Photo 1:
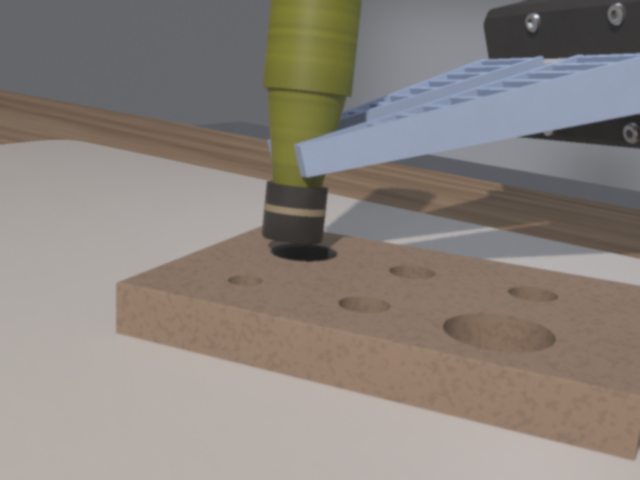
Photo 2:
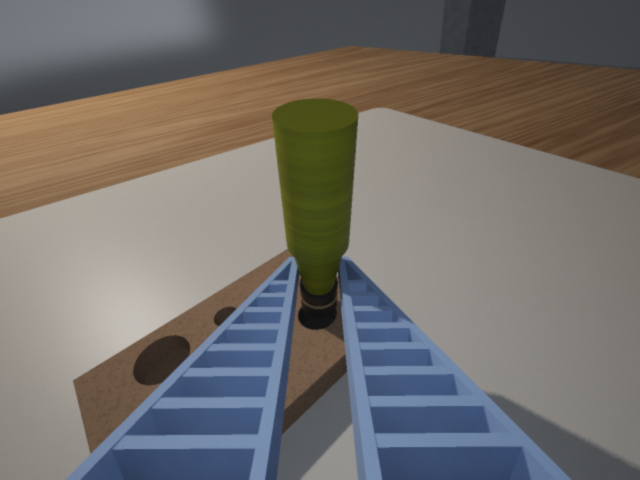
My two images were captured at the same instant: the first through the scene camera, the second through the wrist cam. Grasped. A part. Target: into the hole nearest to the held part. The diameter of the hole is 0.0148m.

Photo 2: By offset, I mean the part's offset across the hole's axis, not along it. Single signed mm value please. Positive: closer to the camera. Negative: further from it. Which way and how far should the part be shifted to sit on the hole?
2.6
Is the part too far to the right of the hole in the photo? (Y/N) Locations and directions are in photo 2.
Y
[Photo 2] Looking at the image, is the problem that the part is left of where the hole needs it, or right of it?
It's right of it.
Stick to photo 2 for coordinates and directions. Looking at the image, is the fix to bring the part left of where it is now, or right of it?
The fix is to bring it left.
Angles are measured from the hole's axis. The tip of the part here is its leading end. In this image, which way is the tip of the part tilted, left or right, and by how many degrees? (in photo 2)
Left, 5 degrees
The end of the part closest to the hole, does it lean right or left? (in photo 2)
It leans left.
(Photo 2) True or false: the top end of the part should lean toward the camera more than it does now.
False
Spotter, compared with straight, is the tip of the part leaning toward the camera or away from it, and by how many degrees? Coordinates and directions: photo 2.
Away from the camera, 6°
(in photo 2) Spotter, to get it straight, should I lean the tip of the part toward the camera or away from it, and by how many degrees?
Toward the camera, 6°
